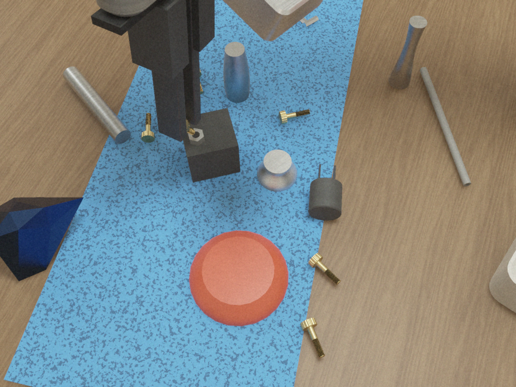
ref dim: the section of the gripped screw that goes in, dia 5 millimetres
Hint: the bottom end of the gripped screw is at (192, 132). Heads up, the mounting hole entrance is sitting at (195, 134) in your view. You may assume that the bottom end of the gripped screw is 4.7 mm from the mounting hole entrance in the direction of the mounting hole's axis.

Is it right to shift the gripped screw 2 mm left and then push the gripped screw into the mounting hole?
Not yet. That move goes the wrong way. Tilt the gripped screw's top 15 deg right and 21 deg away from the camera, pivoting on its leading end. Move the gripped screw 2 mm right. Then push it straight in.
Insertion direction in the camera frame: [0.01, 0.49, 0.87]
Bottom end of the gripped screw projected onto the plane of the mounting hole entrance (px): (192, 135)
